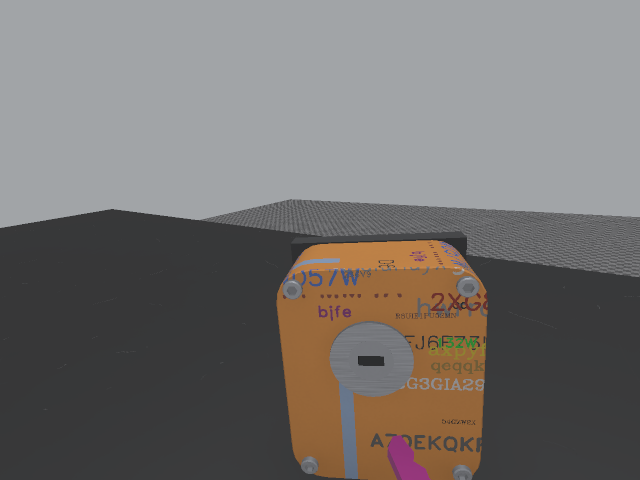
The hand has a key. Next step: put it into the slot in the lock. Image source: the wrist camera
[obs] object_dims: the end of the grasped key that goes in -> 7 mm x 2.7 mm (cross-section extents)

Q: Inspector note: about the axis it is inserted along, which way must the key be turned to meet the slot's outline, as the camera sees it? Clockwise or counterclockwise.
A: counterclockwise
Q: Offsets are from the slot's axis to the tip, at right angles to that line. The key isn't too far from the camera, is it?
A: Yes, it is.
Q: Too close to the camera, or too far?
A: Too far.
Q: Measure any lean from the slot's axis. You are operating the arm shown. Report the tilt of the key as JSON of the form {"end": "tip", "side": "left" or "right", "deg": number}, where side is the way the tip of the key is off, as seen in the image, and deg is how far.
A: {"end": "tip", "side": "left", "deg": 19}
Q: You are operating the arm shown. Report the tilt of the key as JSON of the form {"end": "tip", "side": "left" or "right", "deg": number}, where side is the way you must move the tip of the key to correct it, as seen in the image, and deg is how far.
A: {"end": "tip", "side": "right", "deg": 19}
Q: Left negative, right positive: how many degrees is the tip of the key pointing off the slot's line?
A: -19°
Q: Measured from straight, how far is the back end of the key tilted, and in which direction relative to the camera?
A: 5°, away from the camera
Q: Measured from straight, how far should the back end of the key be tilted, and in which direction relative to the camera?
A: 5°, toward the camera
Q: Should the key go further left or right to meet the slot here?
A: left
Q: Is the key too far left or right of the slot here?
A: right
